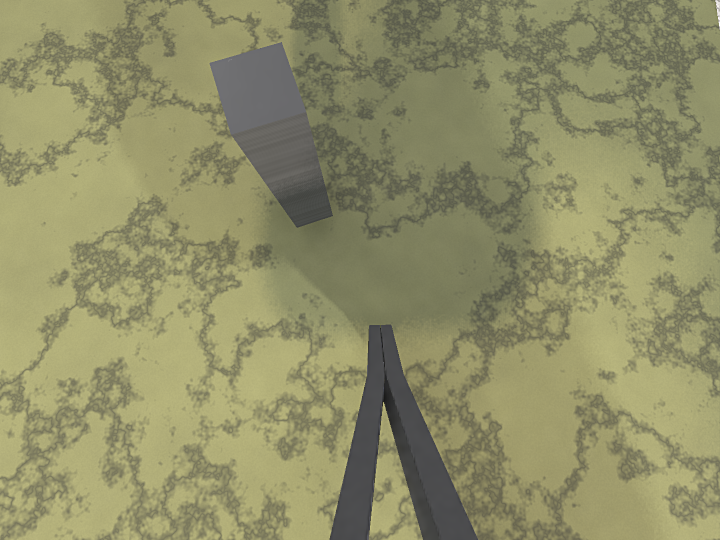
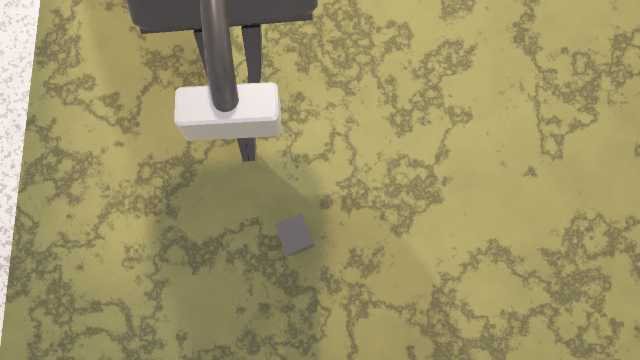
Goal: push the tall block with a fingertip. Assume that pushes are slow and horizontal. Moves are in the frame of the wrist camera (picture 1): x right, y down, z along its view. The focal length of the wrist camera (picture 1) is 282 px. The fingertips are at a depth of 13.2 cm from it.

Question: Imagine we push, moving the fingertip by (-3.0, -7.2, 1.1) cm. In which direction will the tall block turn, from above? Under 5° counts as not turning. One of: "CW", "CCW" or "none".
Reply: CCW
